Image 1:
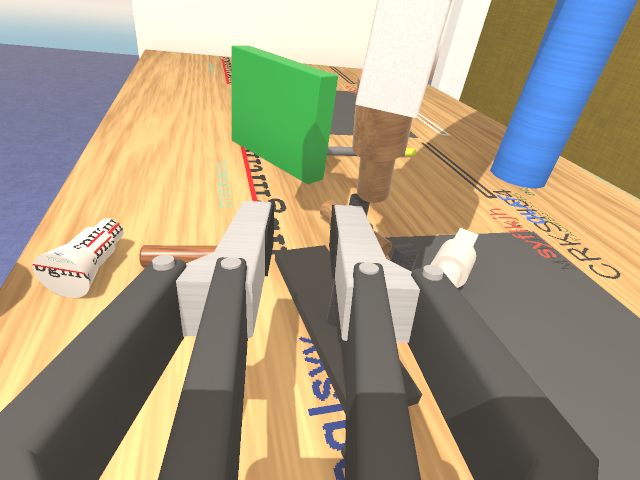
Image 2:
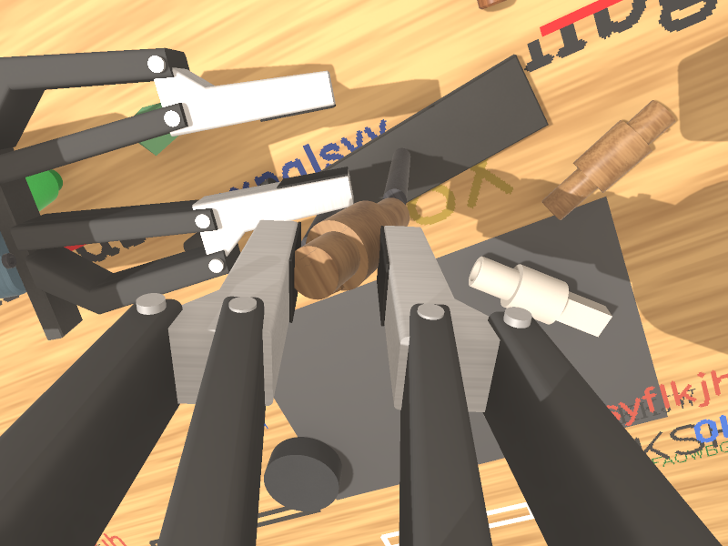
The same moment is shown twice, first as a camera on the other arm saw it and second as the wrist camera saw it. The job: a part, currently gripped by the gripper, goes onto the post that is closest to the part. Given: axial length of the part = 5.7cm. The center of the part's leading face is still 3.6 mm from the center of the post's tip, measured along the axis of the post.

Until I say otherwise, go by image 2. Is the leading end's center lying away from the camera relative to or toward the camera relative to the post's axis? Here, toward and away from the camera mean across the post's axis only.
Away
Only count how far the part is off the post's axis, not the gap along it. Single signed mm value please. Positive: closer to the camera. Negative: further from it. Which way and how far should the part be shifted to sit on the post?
4
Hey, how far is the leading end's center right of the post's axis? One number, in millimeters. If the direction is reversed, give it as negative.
0
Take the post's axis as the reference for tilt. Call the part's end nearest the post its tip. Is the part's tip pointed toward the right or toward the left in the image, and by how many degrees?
Toward the right, 16°
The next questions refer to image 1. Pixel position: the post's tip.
x=360, y=198
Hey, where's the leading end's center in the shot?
x=373, y=192
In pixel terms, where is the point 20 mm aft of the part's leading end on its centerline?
x=379, y=146
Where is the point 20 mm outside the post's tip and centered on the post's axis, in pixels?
x=371, y=147
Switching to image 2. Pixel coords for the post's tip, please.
x=394, y=200
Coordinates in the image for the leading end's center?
x=391, y=216
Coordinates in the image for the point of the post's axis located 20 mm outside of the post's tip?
x=391, y=220
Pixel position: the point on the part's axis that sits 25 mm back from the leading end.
x=363, y=236
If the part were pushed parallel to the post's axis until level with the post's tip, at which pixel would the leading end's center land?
x=392, y=212
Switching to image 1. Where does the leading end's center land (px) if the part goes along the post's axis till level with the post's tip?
x=371, y=200
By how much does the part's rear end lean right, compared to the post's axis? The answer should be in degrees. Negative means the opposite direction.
-4
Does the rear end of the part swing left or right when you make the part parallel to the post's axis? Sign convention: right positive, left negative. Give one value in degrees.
+4
